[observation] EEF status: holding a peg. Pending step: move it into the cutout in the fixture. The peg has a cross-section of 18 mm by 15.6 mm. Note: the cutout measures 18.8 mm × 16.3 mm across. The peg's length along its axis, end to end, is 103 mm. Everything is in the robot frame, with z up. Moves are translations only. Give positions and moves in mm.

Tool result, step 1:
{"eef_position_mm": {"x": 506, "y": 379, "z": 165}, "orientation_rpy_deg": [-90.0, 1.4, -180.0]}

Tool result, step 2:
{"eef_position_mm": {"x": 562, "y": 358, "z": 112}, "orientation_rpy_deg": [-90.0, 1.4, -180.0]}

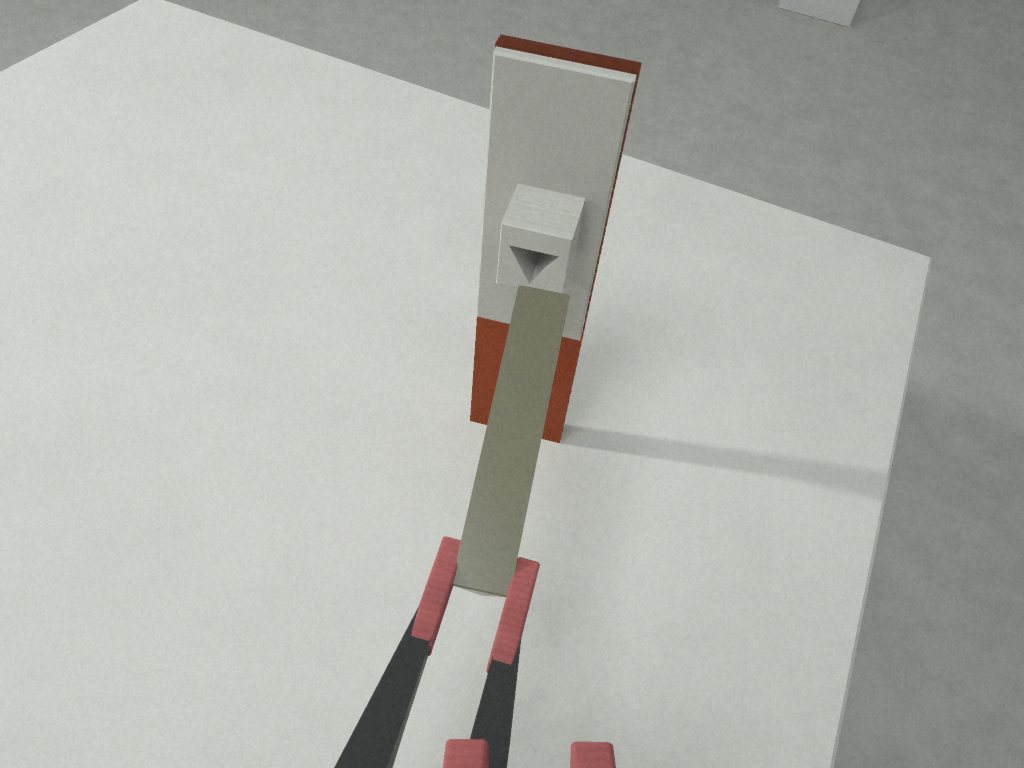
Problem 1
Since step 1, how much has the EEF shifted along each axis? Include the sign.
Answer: {"x": 56, "y": -21, "z": -53}
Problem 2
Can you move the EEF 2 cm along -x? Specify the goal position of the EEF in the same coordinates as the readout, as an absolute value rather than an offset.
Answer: {"x": 542, "y": 358, "z": 112}
